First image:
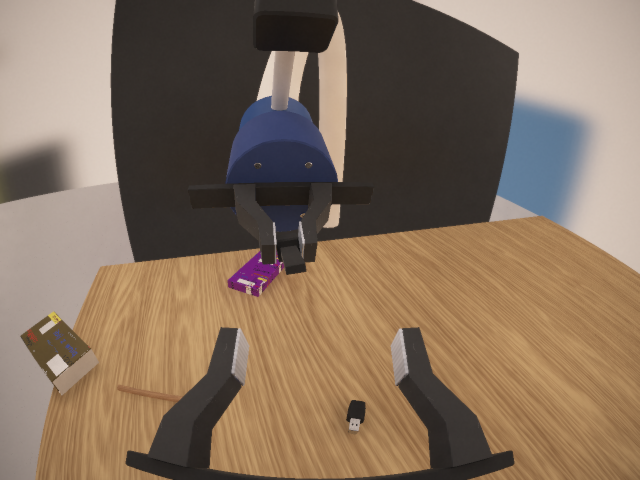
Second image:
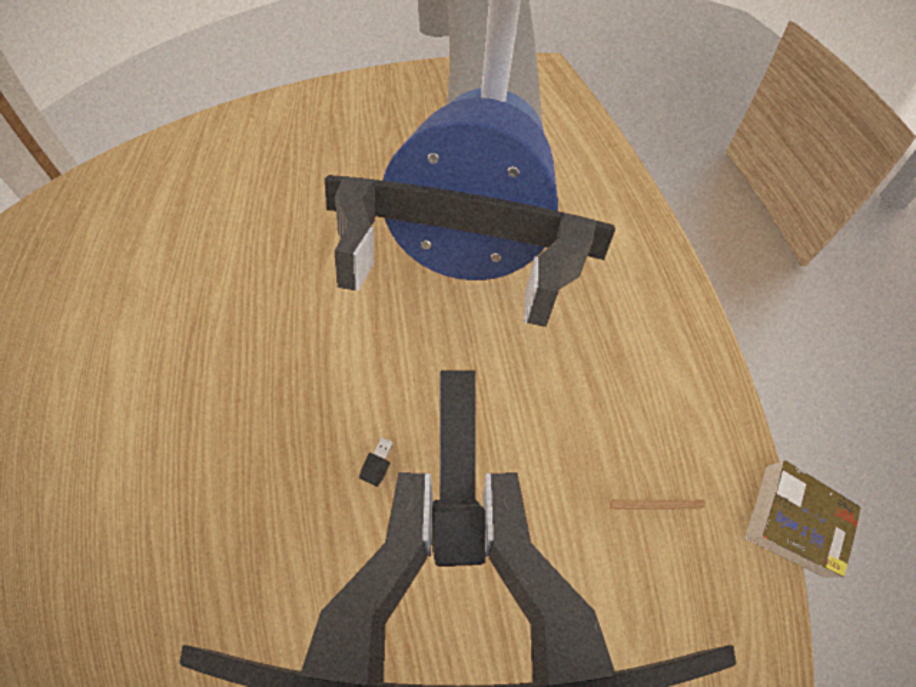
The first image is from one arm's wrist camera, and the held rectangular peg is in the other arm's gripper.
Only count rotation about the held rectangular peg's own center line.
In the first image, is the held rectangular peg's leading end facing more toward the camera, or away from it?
toward
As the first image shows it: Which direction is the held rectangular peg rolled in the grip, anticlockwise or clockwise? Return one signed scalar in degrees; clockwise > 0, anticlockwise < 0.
-7
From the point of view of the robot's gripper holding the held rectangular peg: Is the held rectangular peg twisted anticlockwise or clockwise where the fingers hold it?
clockwise
